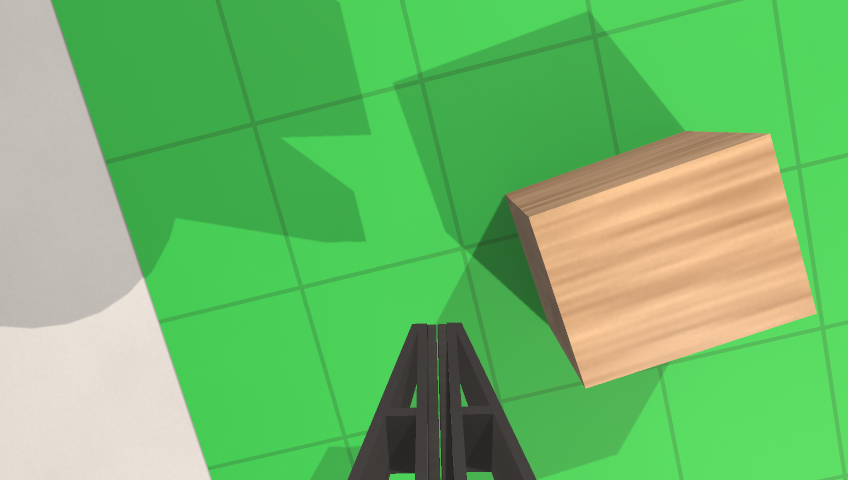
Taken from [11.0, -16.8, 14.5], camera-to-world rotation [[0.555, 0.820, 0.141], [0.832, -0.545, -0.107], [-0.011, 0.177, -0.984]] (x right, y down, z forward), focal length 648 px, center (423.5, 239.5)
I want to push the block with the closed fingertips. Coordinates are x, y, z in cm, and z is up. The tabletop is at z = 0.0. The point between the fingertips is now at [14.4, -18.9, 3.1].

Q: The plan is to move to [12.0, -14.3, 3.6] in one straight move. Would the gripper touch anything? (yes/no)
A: yes
